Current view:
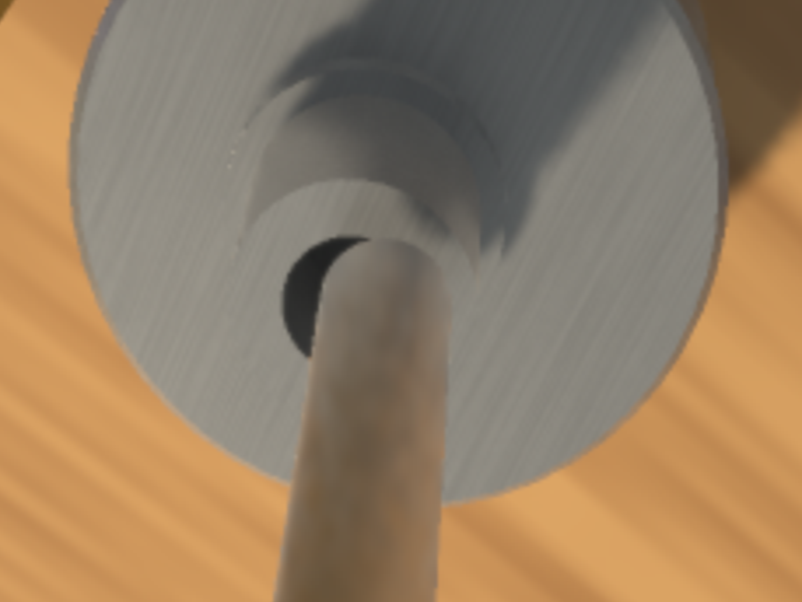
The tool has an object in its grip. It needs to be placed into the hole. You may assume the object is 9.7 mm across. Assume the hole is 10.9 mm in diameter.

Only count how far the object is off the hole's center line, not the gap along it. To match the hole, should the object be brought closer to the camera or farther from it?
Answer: Farther
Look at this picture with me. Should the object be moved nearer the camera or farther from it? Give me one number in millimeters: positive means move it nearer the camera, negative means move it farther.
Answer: -3.1 mm
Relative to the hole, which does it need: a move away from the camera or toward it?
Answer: away
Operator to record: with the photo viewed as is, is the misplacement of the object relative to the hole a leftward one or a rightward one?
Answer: Rightward
